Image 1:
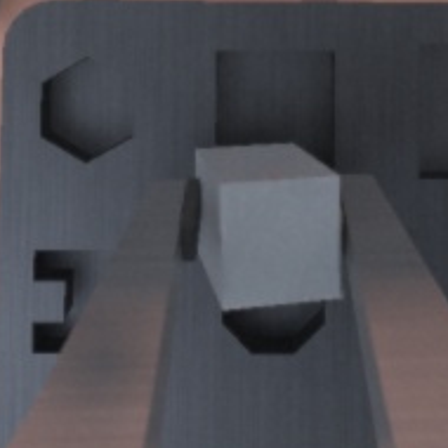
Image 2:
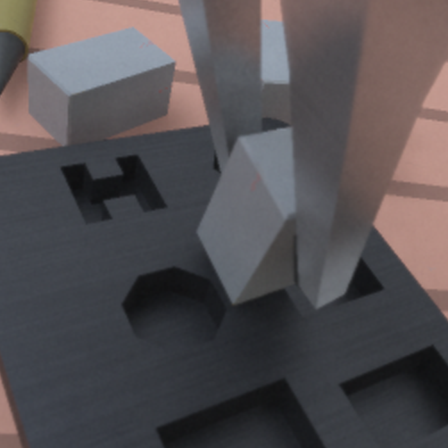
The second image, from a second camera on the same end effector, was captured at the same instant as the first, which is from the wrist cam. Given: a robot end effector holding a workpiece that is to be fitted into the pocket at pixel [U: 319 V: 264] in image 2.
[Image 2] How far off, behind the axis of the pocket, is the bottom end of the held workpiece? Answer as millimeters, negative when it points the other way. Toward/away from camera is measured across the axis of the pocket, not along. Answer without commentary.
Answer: -7

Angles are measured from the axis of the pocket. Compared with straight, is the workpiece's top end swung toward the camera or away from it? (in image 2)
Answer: The top end is swung toward the camera.

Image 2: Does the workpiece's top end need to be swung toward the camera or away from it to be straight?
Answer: The top end needs to be swung away from the camera.

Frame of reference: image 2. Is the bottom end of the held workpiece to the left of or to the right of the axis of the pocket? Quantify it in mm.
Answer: Left, 14 mm

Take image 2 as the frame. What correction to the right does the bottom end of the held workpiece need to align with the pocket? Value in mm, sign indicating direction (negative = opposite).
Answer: 14

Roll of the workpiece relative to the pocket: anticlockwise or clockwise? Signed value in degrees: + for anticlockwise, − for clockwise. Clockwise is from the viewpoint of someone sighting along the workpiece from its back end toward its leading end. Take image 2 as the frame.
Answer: 2
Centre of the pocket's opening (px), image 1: (275, 110)
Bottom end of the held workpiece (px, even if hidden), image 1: (245, 195)
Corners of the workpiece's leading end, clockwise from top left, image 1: (198, 151), (288, 146), (290, 237), (200, 245)
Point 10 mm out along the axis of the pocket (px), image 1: (276, 117)
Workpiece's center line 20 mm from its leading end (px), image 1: (266, 221)
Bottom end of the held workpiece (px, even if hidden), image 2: (250, 257)
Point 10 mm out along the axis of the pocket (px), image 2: (332, 234)
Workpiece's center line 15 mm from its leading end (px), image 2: (273, 219)
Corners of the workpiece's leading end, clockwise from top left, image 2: (199, 235), (266, 216), (301, 279), (233, 302)
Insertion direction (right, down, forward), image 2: [-0.25, 0.71, 0.66]
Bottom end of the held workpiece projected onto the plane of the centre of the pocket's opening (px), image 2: (249, 262)
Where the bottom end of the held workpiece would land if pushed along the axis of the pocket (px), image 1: (245, 193)

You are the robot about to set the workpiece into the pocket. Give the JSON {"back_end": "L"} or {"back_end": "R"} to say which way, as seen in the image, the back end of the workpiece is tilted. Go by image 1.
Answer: {"back_end": "R"}
